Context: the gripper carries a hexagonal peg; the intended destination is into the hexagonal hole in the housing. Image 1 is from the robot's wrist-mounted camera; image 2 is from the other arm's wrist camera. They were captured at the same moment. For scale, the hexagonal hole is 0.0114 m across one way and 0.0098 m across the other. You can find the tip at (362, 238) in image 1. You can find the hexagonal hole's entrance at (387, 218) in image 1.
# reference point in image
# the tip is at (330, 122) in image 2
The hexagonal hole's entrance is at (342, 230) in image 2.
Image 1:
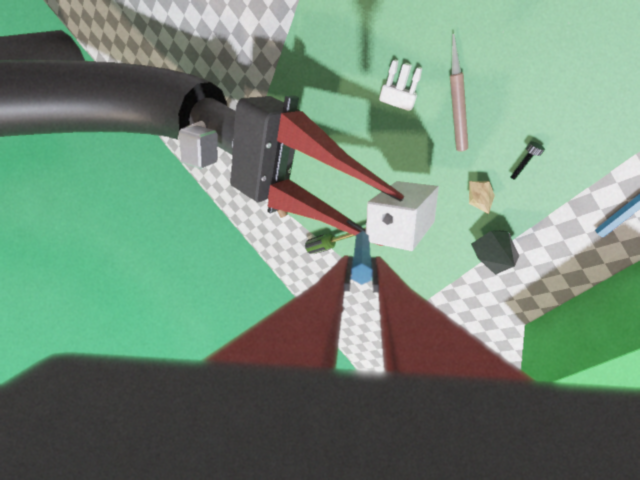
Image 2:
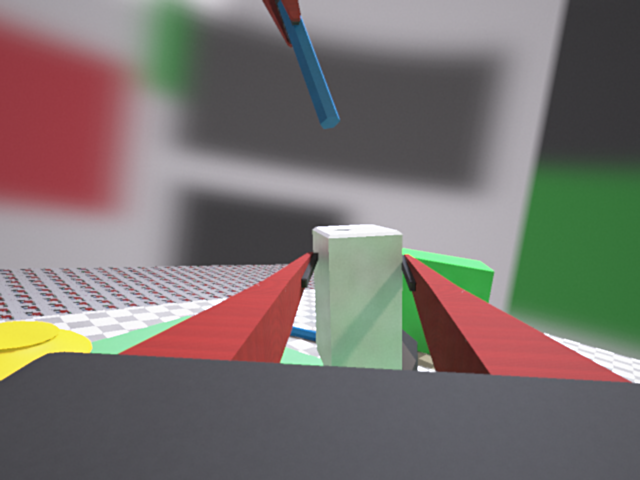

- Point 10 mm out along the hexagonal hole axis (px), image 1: (382, 223)
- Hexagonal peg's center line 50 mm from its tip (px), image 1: (361, 259)
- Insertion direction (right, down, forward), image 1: [0.50, -0.38, 0.78]
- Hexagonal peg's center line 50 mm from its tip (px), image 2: (300, 40)
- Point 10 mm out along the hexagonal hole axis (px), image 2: (341, 210)
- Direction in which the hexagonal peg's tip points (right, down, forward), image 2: [0.31, 0.93, -0.22]
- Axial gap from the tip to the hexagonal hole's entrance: 52.1 mm
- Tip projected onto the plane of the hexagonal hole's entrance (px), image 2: (333, 230)
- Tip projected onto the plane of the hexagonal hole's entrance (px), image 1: (389, 214)
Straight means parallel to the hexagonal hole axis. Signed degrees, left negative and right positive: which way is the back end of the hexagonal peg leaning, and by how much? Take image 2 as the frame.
-17°
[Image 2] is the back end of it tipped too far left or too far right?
left
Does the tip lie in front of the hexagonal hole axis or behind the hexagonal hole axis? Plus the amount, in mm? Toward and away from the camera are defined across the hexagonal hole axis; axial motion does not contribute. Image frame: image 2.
Behind, 0.5 mm
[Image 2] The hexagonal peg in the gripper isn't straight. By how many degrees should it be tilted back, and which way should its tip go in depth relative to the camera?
20°, tip away from the camera
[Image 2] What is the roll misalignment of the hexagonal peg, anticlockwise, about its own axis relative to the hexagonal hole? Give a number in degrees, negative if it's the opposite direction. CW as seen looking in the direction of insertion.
3
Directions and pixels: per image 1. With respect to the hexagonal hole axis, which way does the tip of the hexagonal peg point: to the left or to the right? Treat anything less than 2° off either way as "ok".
Left
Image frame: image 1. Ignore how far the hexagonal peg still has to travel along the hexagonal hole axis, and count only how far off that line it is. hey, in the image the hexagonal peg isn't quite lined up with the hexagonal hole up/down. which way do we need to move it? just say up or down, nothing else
down
